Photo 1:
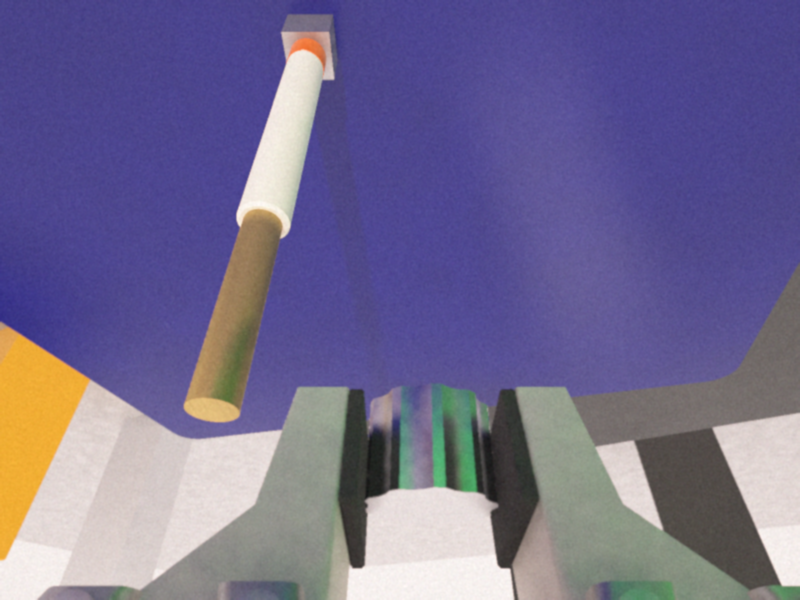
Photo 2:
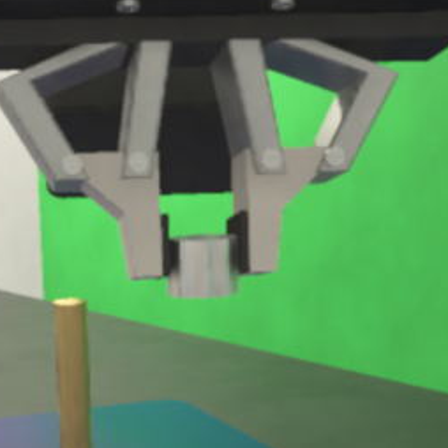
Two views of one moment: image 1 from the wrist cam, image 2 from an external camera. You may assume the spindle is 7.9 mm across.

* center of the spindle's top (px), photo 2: [70, 301]
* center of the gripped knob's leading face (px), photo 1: [427, 411]
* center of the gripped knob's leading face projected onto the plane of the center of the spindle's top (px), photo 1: [427, 407]
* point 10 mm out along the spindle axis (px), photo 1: [193, 479]
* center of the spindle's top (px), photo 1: [212, 410]
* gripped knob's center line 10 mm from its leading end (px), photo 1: [429, 482]
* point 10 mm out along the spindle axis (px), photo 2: [68, 259]
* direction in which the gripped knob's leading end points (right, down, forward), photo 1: [0.02, -0.78, 0.62]
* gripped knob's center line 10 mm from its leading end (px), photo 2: [201, 251]
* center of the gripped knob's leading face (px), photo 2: [202, 293]
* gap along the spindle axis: 1 mm
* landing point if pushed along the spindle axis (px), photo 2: [203, 295]

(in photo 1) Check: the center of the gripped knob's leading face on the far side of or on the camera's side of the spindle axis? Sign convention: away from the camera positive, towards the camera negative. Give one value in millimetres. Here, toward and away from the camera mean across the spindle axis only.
-7

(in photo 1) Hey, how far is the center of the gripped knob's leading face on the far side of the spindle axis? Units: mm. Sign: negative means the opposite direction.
-7

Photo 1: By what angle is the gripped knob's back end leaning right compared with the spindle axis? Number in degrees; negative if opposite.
-1

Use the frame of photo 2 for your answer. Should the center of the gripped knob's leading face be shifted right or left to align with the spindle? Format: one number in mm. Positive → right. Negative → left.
-32

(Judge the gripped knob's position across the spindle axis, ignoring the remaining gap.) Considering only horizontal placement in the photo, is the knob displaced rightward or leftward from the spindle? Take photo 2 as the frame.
It's displaced rightward.

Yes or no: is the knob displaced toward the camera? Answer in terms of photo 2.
No

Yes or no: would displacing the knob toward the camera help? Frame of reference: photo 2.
Yes
